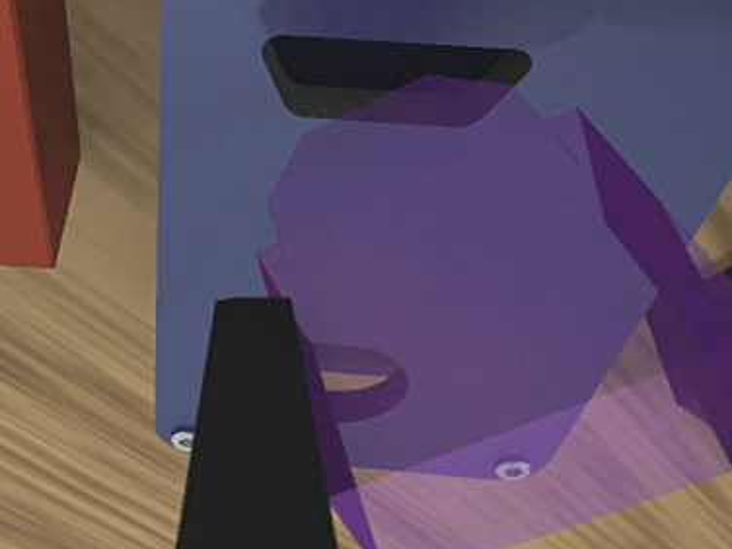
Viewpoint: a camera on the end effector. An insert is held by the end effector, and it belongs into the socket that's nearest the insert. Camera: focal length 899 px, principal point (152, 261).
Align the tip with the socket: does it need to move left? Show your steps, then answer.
Tip at (370, 120), socket at (389, 83)
Gap along the axis ≈ 4.4 mm
Pushed straight in, it lands at (367, 94)
Its miss has a component of 22.5 px left
Scale that way ≈ 10.0 px/mm
Offset = 22.5 / 10.0 = 2.2 mm
Final answer: no
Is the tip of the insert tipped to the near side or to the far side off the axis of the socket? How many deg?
far side, 4 degrees
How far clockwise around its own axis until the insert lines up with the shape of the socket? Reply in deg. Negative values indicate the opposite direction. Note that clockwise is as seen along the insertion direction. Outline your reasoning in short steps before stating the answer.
Across its tip, its midline runs from (309, 150) to (433, 90)
Matched to the socket, that would run from (305, 123) to (435, 118)
So it's rolled about 28° counterclockwise
Final answer: 28
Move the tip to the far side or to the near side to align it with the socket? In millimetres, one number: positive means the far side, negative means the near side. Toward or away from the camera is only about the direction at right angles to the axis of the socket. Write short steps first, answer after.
Tip at (370, 120), socket at (389, 83)
Gap along the axis ≈ 4.4 mm
Pushed straight in, it lands at (367, 94)
Its miss has a component of 7.0 px to the far side
Scale that way ≈ 7.83 px/mm
Offset = 7.0 / 7.83 = 0.9 mm
Final answer: -0.9
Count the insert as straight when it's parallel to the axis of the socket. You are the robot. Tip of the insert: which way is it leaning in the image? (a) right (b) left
b
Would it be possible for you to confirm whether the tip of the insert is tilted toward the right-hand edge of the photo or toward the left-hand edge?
It is tilted toward the left-hand edge.
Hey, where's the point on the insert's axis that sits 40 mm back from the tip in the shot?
(535, 433)
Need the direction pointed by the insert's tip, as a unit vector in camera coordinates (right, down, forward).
[-0.09, -0.64, 0.76]
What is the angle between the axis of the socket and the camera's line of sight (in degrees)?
36 degrees
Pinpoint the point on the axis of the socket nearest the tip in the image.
(392, 110)
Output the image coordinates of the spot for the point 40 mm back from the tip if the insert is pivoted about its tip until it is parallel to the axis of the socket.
(407, 472)
